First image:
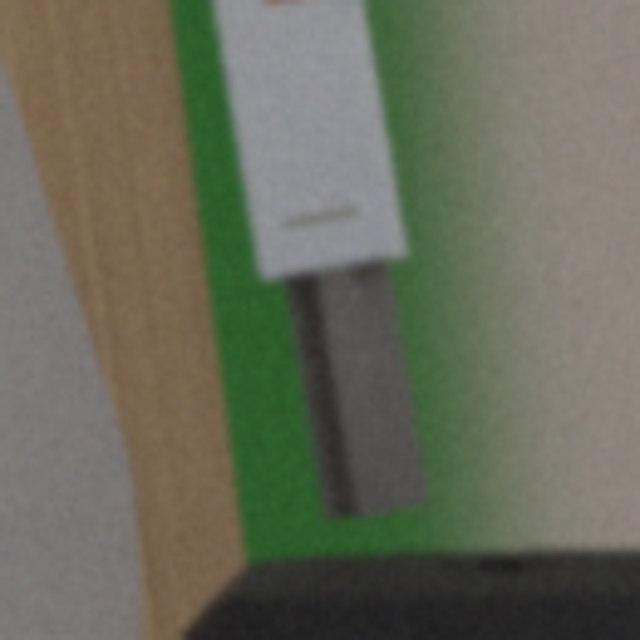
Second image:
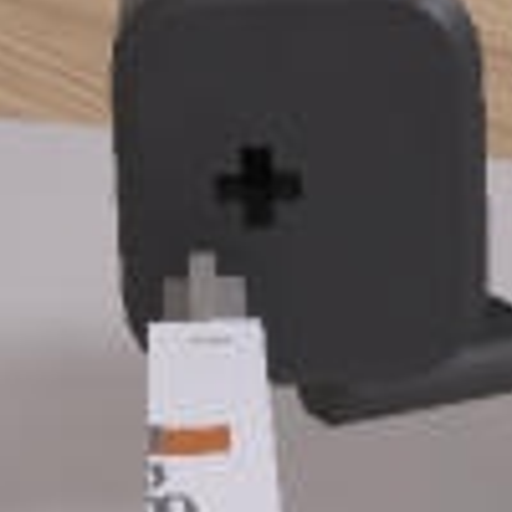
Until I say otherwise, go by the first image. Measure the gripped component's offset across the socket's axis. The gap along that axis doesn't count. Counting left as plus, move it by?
-7.3 mm
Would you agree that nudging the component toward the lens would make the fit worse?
No
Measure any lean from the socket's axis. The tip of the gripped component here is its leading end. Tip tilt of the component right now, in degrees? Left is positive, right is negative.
-9°
